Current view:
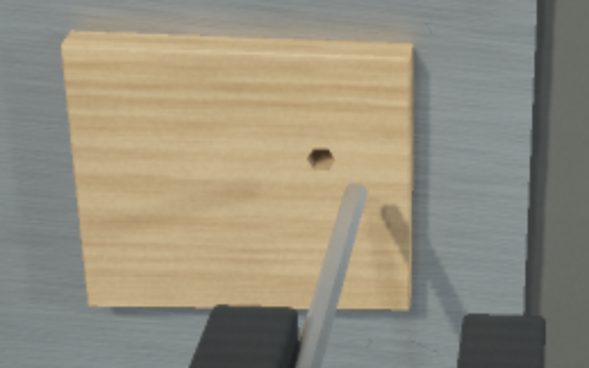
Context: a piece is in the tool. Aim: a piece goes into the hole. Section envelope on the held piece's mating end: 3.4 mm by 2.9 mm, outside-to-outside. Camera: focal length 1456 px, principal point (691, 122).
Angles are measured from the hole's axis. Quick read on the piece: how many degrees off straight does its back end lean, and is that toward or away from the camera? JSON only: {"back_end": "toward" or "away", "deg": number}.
{"back_end": "away", "deg": 2}

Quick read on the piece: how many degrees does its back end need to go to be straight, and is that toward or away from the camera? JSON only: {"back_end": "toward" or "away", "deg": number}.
{"back_end": "toward", "deg": 2}

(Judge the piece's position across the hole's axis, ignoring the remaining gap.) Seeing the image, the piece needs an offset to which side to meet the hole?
The left

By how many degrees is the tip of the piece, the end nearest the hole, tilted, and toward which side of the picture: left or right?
2° to the right

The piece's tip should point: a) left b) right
a

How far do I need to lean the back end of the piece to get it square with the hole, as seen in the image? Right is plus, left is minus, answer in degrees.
2°
